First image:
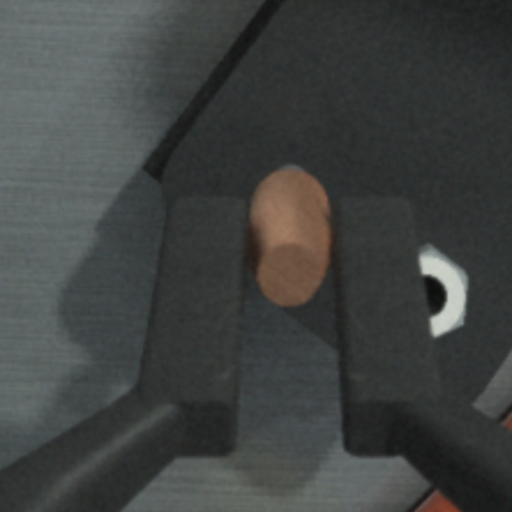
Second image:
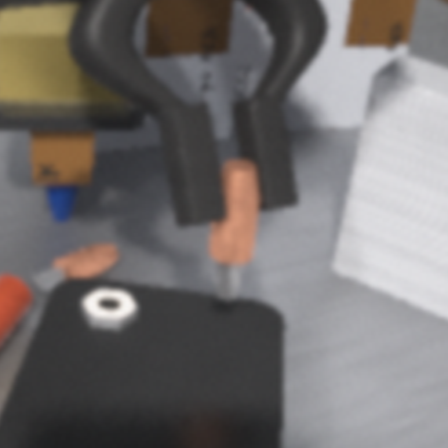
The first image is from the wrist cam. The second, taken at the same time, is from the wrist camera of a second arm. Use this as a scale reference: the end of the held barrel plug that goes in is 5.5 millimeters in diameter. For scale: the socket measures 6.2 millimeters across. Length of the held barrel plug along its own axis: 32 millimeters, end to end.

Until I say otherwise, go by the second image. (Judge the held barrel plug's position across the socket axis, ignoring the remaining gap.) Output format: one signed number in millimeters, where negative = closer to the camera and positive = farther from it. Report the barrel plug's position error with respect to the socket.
-4.0
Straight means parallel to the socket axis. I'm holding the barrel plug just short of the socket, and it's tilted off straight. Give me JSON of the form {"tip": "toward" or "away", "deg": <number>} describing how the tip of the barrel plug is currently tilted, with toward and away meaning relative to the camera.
{"tip": "toward", "deg": 2}
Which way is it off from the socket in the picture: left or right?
Right
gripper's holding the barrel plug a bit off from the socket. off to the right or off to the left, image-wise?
to the right
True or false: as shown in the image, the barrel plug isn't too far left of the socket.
True
